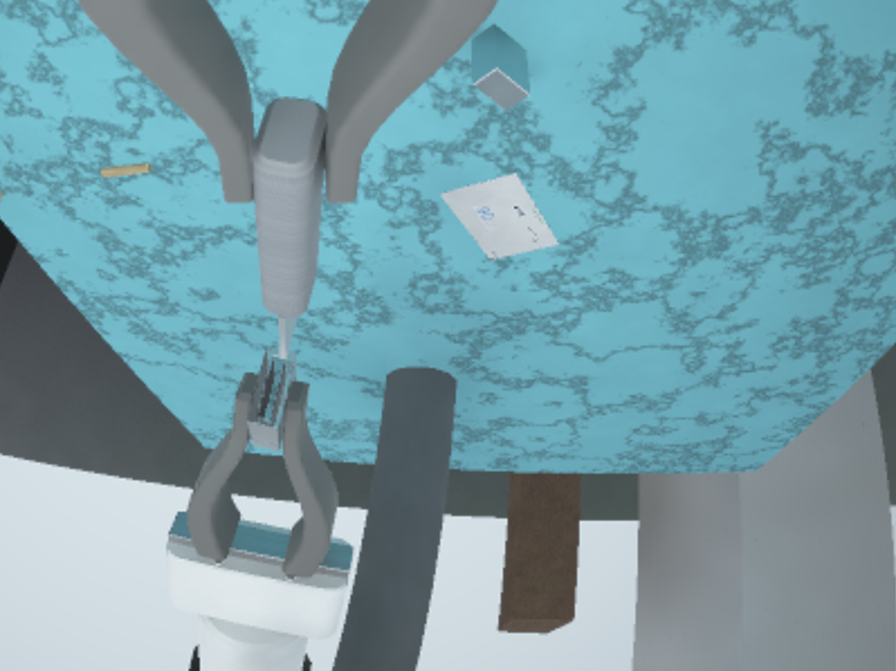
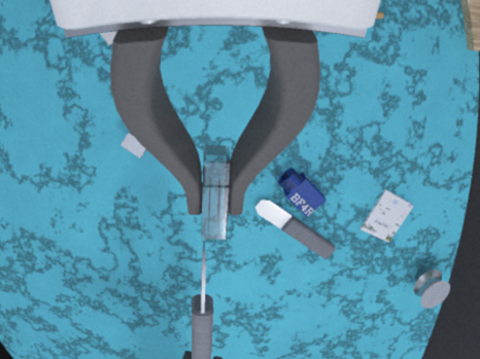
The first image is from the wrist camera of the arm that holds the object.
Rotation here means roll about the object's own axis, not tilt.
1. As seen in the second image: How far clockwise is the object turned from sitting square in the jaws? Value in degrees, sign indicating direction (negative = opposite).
-14
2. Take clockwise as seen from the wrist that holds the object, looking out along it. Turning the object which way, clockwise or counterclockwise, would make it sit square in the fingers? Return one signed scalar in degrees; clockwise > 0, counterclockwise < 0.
-14
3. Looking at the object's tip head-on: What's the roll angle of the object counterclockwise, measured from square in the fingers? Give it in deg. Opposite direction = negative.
14
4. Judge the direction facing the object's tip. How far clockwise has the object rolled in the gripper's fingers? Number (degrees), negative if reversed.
-14
